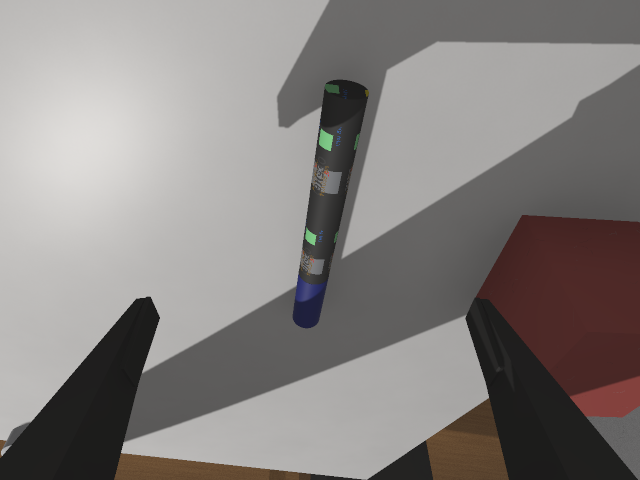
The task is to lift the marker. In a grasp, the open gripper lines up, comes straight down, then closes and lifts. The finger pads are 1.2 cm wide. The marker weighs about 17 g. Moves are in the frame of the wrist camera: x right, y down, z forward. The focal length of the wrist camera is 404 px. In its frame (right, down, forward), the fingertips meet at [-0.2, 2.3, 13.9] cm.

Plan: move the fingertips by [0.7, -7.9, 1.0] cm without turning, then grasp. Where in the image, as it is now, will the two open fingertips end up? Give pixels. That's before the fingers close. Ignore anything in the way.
[185, 86] and [478, 89]

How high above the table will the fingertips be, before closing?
0.3 cm

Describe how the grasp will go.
It's held firmly, and lifts cleanly.
